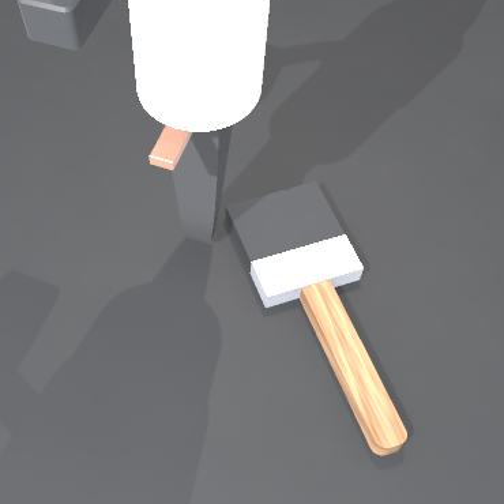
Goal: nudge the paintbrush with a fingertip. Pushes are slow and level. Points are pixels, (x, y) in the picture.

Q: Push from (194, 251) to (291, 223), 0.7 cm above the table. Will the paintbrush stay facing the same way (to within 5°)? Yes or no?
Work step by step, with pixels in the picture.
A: In the picture, it goes mostly right.
The center of mass is at (311, 281).
The push's line passes above the center of mass.
Pushing right, above the center of mass, turns it clockwise.
Answer: No
